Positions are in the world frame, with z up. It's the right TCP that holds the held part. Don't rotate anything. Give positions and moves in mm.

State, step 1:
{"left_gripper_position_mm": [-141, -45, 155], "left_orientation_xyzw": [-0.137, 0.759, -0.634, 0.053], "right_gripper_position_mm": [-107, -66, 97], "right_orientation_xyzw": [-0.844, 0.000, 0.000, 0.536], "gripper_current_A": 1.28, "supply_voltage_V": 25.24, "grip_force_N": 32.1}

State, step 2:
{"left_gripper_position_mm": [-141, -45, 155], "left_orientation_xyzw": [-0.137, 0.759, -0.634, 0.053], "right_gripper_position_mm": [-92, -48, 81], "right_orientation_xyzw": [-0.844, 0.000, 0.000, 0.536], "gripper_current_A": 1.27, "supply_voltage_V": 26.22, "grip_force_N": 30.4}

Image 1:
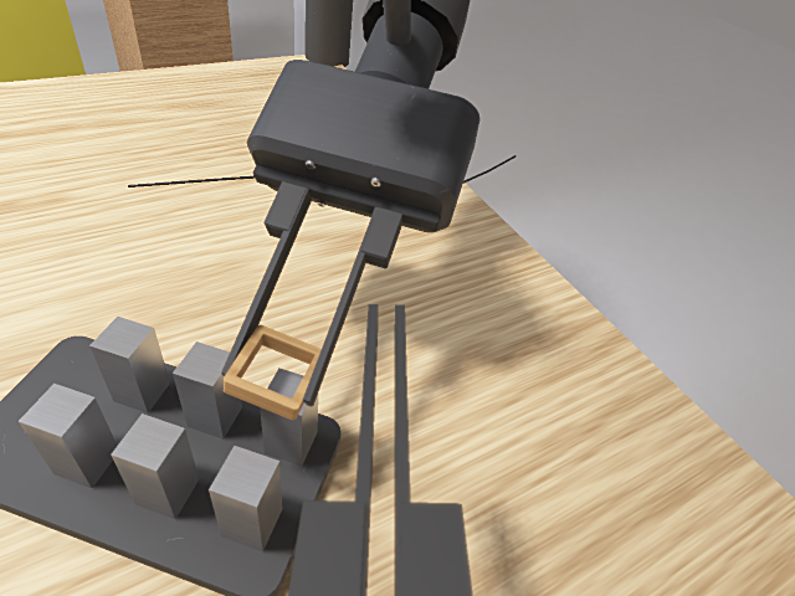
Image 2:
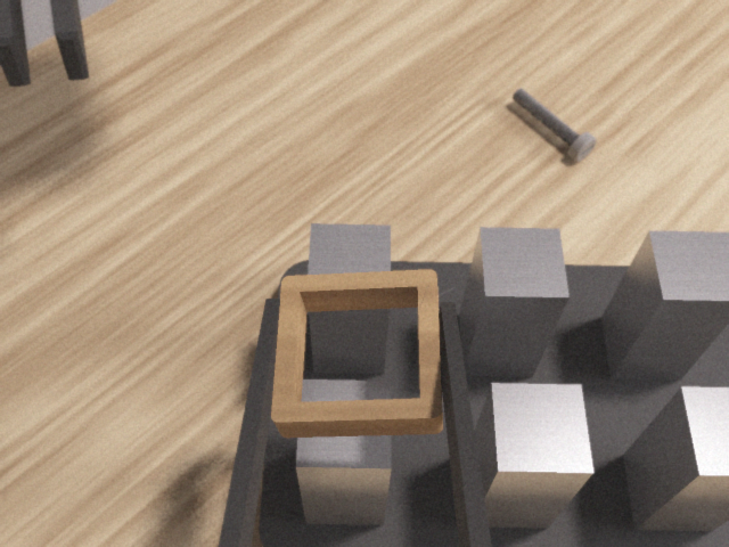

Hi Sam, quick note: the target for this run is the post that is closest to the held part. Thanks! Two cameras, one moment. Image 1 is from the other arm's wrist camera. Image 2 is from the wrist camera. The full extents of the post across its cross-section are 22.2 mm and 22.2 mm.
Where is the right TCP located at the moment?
[-92, -48, 81]
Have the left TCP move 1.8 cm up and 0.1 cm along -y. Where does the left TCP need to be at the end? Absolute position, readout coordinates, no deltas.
[-141, -46, 173]
